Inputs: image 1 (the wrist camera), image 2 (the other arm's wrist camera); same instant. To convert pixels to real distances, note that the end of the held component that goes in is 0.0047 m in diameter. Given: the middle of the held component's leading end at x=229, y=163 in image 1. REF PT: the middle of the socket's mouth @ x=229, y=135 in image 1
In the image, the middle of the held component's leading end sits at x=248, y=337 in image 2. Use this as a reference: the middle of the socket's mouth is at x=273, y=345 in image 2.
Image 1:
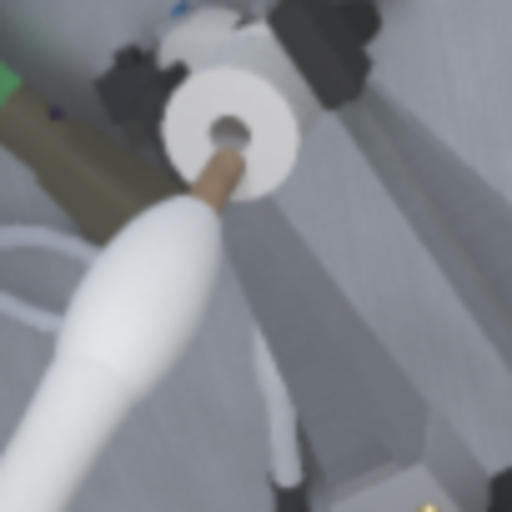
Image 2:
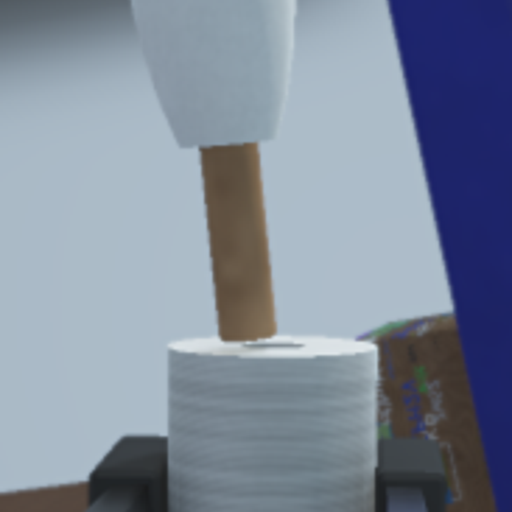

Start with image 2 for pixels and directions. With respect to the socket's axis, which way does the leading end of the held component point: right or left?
Right

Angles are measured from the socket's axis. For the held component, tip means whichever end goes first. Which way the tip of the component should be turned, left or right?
It should be turned to the left.

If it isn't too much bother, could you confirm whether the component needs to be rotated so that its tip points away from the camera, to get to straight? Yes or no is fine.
No

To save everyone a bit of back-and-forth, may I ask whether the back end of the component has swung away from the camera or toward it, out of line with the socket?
Toward

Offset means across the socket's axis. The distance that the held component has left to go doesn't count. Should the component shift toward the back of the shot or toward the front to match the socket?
Toward the back

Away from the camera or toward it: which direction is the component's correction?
Away from the camera.
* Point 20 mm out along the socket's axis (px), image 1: x=184, y=197
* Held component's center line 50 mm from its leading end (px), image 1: x=78, y=407
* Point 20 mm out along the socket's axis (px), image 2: x=275, y=103
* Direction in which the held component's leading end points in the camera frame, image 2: [0.09, 0.99, 0.14]
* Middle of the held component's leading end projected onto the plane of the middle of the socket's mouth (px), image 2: x=248, y=348
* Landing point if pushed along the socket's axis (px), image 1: x=230, y=160

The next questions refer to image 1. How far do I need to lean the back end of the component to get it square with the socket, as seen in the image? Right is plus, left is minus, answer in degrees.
3.0°

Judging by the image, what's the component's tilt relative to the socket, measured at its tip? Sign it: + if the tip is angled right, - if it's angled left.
3.0°
